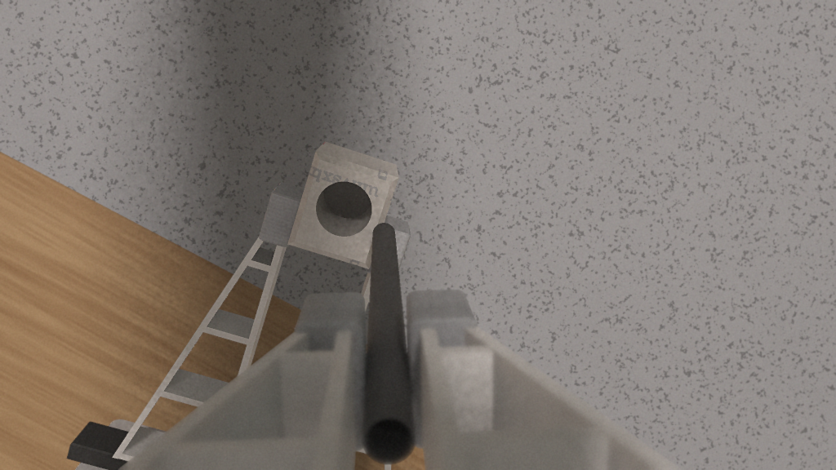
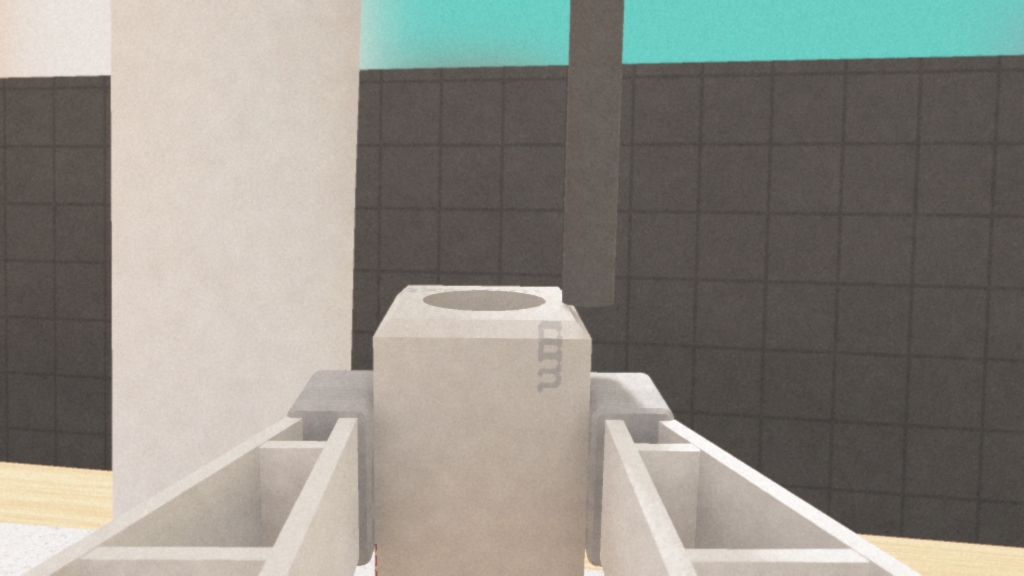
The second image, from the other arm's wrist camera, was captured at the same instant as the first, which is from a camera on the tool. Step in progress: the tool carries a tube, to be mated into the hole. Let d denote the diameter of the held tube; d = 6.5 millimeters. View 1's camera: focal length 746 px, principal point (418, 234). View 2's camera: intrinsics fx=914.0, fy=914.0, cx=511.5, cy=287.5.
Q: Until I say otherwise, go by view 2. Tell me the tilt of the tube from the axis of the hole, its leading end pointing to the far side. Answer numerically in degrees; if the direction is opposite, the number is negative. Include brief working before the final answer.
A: If it were straight, the tube would be seen about 80° from end-on
It's seen about 80° from end-on
Its tail end leans 80 - 80 = 0°
Final answer: 0

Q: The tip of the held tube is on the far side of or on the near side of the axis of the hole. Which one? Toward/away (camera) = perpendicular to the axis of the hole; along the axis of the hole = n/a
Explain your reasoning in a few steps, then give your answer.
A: Leading end at (587, 302), hole at (484, 299)
Gap along the axis ≈ 0.4 mm
Pushed straight in, it lands at (587, 305)
Its miss has a component of 3.4 px to the near side
Scale that way ≈ 1.35 px/mm
Offset = 3.4 / 1.35 = 2.5 mm
Final answer: near side

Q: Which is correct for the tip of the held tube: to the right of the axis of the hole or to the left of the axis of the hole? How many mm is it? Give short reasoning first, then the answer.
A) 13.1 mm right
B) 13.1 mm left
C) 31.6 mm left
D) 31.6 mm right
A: Leading end at (587, 302), hole at (484, 299)
Gap along the axis ≈ 0.4 mm
Pushed straight in, it lands at (587, 305)
Its miss has a component of 103.3 px right
Scale that way ≈ 7.87 px/mm
Offset = 103.3 / 7.87 = 13.1 mm
Final answer: A

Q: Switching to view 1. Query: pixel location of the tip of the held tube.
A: (383, 233)

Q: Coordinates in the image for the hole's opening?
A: (344, 209)

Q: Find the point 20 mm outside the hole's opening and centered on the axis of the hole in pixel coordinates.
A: (340, 221)

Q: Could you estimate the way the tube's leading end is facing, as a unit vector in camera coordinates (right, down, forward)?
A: [-0.05, -0.20, 0.98]

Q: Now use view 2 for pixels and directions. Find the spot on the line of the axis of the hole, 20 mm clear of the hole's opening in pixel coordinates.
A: (486, 142)

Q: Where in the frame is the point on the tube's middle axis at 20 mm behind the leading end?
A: (592, 141)

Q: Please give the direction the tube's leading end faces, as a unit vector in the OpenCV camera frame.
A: [-0.02, 0.99, 0.16]

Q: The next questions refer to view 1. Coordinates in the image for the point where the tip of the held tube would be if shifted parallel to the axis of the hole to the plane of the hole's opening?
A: (383, 233)

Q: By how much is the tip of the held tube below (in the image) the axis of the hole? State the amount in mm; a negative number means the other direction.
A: +7.2
